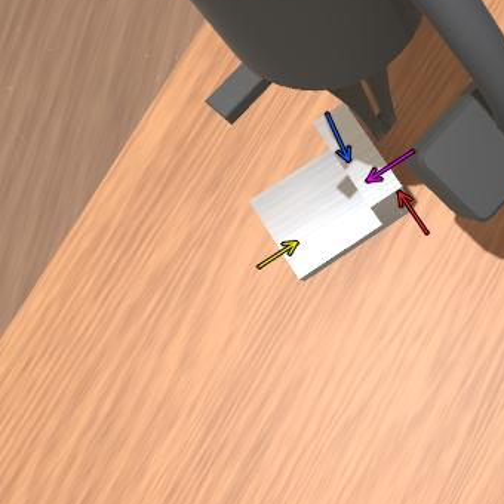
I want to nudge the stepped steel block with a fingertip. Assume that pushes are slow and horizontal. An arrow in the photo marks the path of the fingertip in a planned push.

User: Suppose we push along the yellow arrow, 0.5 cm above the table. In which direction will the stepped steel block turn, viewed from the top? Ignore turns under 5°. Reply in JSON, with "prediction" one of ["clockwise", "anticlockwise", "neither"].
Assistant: {"prediction": "neither"}
